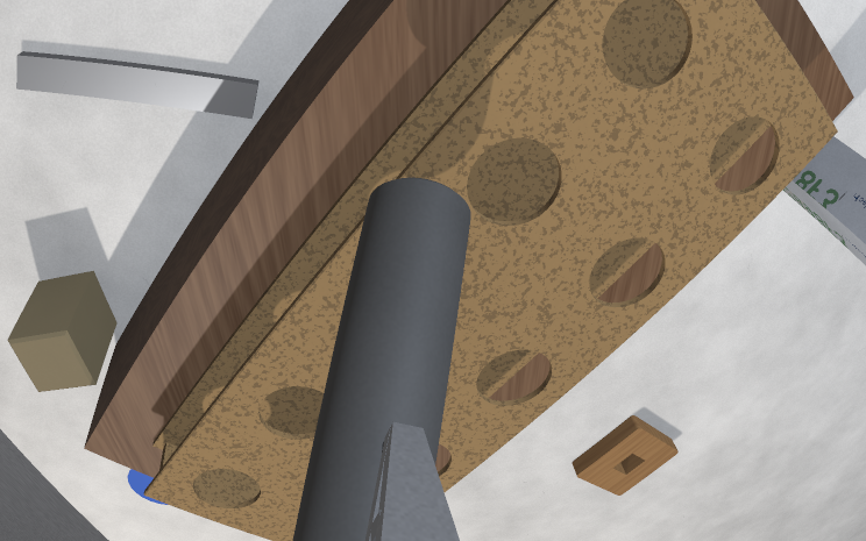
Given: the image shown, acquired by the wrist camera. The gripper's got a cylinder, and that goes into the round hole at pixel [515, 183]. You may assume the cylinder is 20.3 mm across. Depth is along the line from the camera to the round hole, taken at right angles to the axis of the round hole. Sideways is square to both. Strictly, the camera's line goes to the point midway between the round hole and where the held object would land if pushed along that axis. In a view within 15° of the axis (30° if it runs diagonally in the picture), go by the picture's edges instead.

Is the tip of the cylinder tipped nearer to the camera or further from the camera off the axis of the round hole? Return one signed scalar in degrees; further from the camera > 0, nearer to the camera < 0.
-18
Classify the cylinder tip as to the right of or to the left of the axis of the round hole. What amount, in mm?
20 mm left
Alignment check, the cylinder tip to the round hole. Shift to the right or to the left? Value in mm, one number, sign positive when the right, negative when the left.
+20
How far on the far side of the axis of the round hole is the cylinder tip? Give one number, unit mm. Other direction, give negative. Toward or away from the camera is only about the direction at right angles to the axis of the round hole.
-12
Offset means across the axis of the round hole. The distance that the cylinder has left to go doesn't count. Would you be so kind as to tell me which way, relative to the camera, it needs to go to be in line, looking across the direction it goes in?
Away from the camera
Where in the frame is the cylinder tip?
x=420, y=206
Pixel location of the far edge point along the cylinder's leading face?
x=440, y=231
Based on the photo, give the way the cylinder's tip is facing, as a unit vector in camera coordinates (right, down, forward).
[0.15, -0.87, 0.46]
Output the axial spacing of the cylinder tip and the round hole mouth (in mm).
13
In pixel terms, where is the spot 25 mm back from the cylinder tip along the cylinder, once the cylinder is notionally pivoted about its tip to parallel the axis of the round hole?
x=442, y=279
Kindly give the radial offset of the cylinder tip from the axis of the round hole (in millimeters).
24
